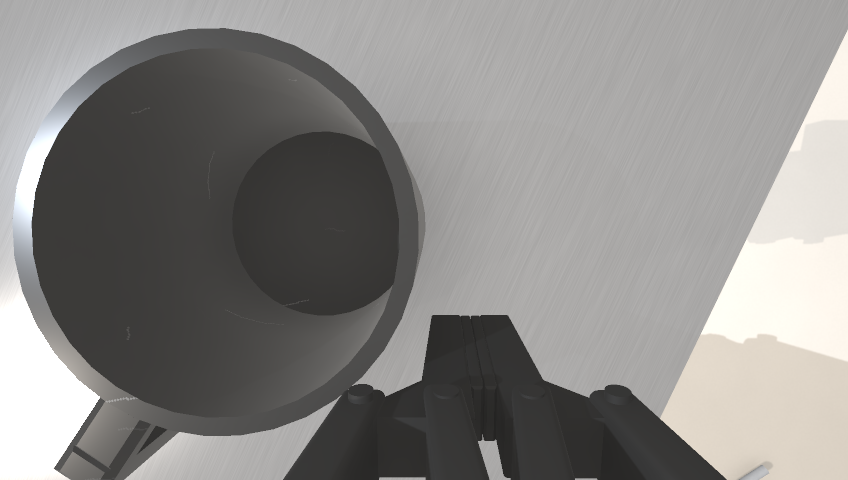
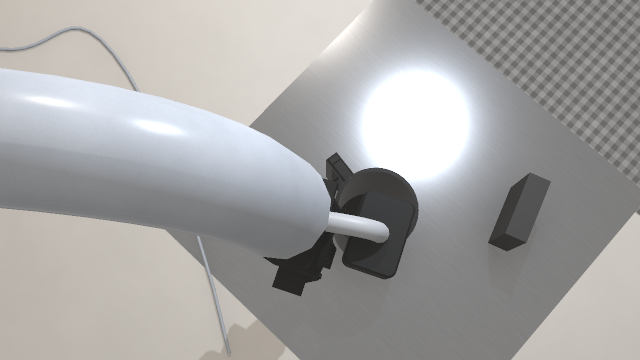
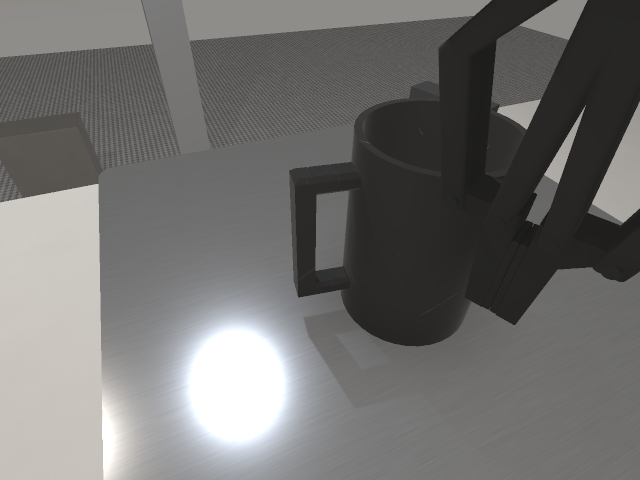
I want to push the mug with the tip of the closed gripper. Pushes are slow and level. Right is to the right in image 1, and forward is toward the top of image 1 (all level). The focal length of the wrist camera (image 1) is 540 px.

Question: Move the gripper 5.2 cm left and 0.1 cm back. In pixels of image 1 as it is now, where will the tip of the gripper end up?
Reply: [274, 337]

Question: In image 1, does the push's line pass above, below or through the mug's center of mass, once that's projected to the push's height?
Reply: Below it

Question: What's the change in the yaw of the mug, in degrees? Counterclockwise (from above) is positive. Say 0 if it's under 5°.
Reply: -39

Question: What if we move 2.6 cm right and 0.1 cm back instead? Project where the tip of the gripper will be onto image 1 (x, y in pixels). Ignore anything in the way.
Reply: [567, 339]

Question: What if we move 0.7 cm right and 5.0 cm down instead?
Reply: [480, 304]

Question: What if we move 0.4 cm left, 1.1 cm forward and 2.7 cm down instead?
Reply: [449, 282]

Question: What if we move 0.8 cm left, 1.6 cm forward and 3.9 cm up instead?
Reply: [443, 300]

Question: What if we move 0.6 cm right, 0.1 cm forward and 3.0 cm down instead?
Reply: [481, 312]

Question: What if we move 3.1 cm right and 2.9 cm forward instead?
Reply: [588, 225]
